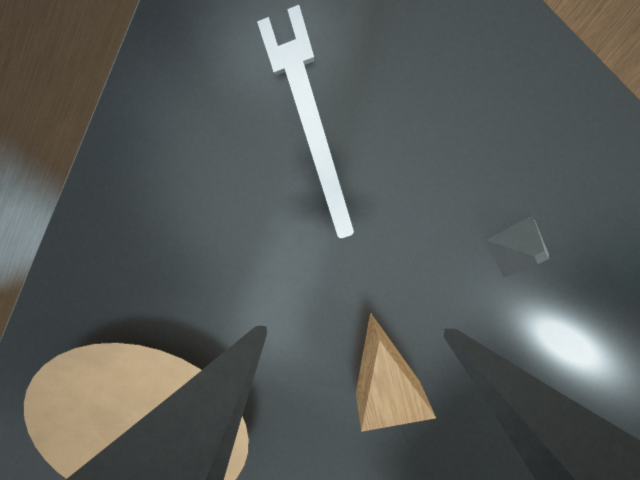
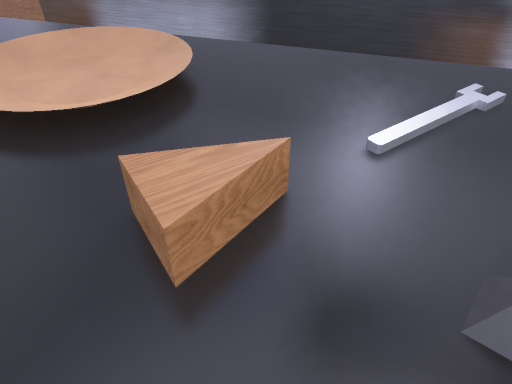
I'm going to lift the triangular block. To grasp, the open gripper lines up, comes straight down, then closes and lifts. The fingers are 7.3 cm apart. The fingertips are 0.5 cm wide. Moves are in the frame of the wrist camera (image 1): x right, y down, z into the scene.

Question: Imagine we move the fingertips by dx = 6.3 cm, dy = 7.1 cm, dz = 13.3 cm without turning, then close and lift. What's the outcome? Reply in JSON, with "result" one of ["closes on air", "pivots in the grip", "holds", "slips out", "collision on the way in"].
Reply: {"result": "holds"}
